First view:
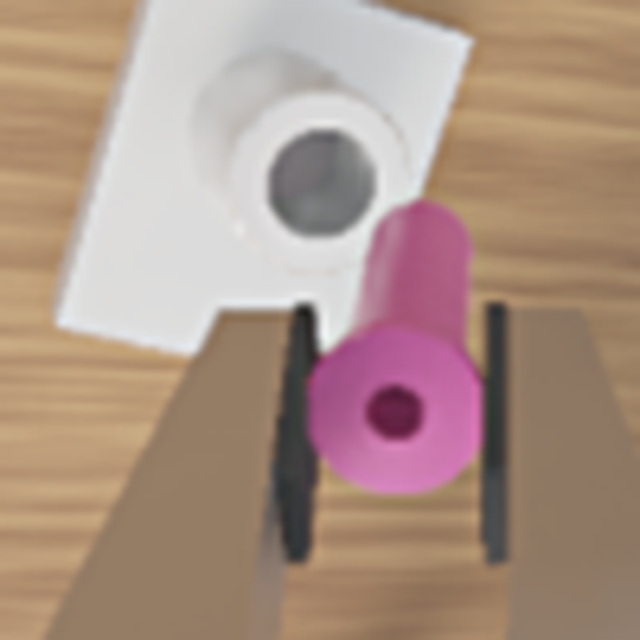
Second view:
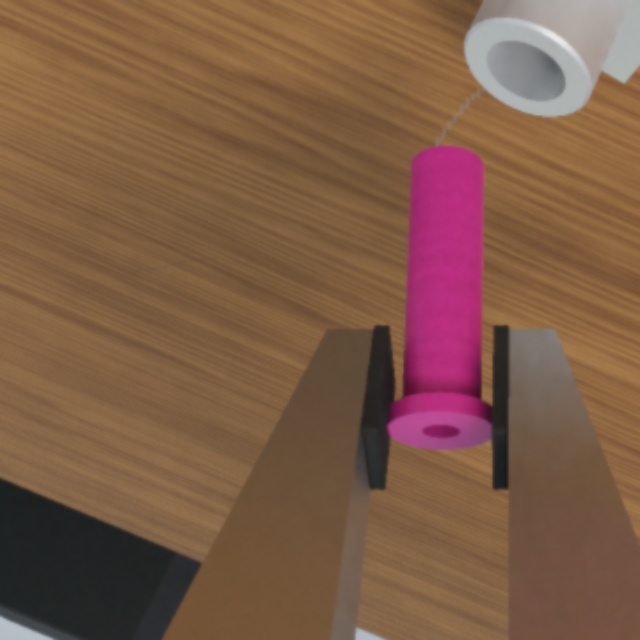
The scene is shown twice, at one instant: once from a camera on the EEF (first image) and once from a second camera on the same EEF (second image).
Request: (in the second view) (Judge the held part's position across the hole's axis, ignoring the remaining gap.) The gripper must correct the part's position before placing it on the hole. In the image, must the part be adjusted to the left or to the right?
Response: To the right

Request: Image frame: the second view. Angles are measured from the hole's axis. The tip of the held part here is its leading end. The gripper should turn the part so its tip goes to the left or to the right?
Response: So the tip goes to the right.

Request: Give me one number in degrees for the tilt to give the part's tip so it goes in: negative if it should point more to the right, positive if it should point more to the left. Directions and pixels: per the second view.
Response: -20°
